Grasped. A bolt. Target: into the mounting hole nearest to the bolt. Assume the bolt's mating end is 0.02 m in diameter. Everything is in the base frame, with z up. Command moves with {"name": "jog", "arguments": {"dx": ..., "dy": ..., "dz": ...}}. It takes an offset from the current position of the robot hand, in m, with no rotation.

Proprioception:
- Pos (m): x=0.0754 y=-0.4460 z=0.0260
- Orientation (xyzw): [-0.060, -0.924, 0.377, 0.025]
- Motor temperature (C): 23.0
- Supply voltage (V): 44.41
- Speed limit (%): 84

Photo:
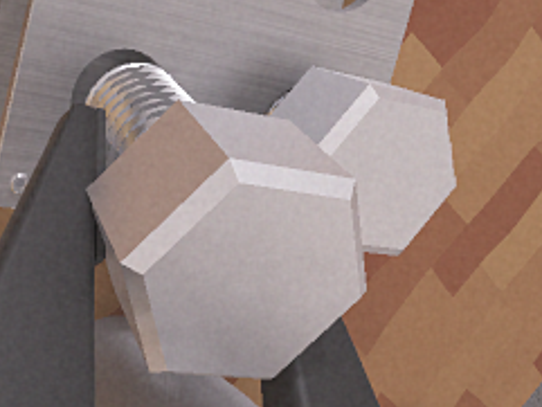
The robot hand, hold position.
{"name": "jog", "arguments": {"dx": 0.0000, "dy": 0.0000, "dz": 0.0000}}

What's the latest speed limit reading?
84%
